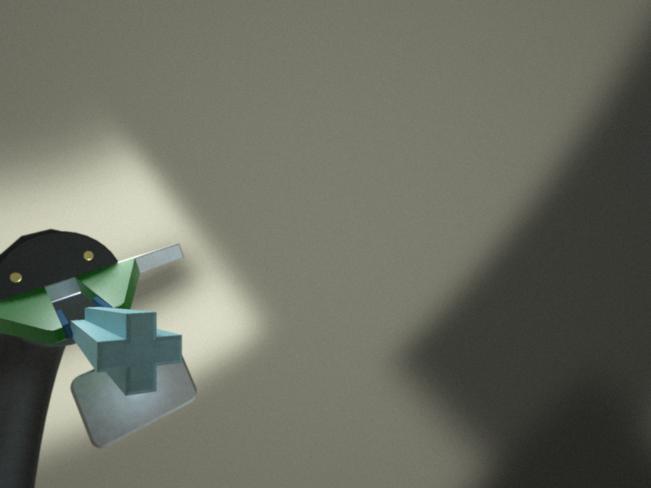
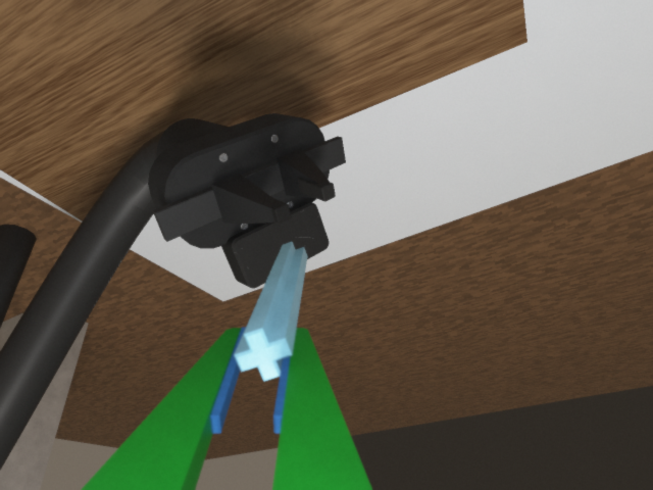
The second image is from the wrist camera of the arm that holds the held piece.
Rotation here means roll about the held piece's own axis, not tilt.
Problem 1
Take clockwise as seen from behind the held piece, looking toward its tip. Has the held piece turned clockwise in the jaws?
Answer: No
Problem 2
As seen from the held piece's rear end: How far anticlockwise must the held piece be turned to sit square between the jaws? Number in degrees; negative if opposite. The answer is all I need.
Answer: -19.5
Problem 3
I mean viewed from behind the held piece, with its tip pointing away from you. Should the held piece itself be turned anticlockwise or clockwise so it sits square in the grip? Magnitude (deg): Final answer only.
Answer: 19.5 degrees clockwise
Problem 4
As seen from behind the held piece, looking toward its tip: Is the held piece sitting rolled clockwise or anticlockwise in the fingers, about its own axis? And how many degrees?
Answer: 19.5 degrees anticlockwise
